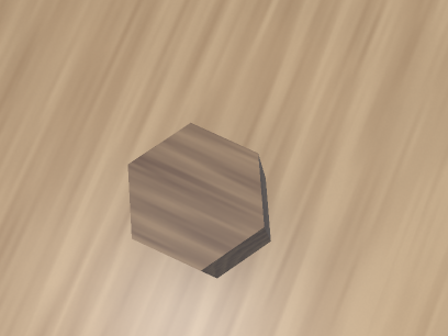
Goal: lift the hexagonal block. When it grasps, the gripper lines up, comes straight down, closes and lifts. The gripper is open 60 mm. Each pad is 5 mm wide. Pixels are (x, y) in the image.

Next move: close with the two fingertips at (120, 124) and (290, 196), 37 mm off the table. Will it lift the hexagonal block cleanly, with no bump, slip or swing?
No.
